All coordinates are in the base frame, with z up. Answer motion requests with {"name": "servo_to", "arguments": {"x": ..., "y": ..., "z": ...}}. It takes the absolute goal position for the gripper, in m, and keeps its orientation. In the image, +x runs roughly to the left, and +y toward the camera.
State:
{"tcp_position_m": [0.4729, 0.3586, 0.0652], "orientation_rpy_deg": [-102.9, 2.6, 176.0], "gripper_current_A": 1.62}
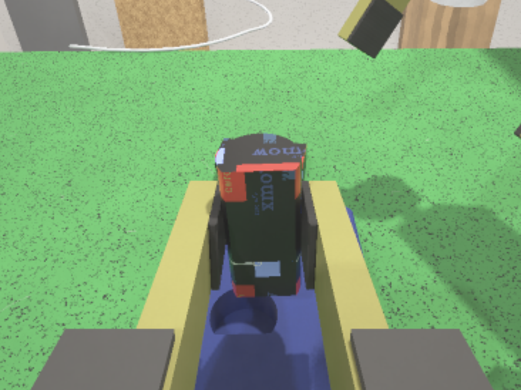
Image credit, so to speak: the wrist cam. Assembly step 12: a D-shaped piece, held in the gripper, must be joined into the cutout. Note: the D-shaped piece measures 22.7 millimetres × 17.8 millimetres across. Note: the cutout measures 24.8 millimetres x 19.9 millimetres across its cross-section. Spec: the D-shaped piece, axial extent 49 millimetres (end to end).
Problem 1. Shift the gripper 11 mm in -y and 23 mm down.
{"name": "servo_to", "arguments": {"x": 0.4729, "y": 0.3476, "z": 0.0422}}

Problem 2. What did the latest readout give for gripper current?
1.62 A

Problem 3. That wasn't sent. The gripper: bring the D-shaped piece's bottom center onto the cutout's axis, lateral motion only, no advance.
{"name": "servo_to", "arguments": {"x": 0.4818, "y": 0.3546, "z": 0.0652}}
